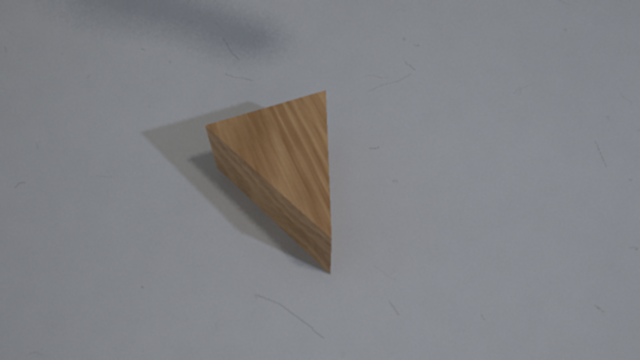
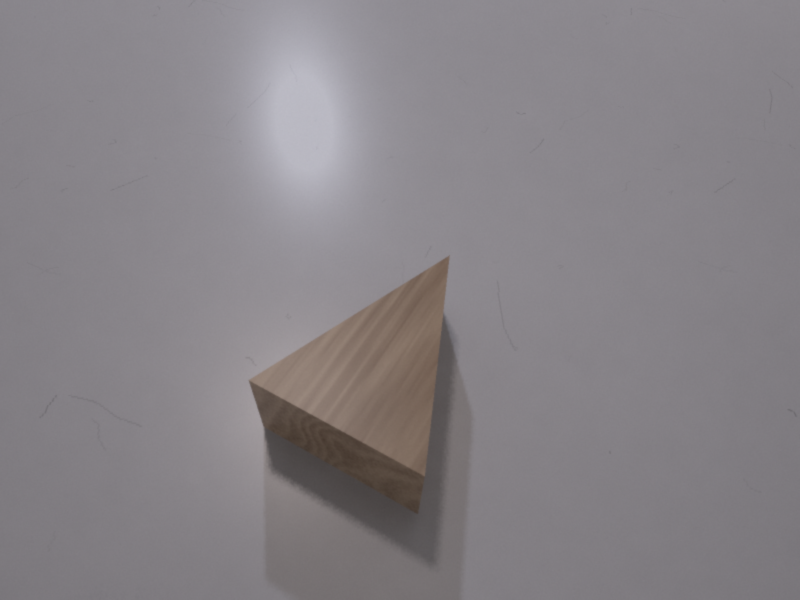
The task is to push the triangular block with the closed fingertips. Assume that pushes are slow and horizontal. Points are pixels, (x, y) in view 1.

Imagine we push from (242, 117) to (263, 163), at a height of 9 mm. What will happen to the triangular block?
It slides, and turns counterclockwise by about 10° (seen from above).
